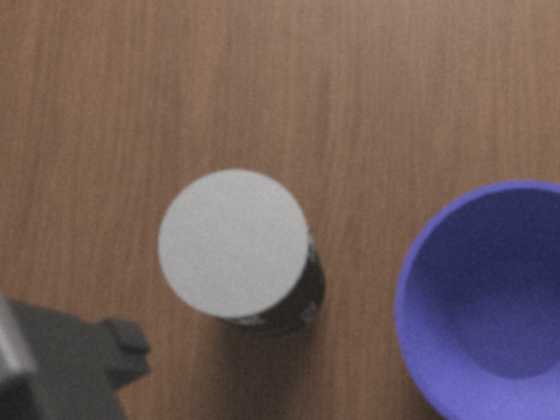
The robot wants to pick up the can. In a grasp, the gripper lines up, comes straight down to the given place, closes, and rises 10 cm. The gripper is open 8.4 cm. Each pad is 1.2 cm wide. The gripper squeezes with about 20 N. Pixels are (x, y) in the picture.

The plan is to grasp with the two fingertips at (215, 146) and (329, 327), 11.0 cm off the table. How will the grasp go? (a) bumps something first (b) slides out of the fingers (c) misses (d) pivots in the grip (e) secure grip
e
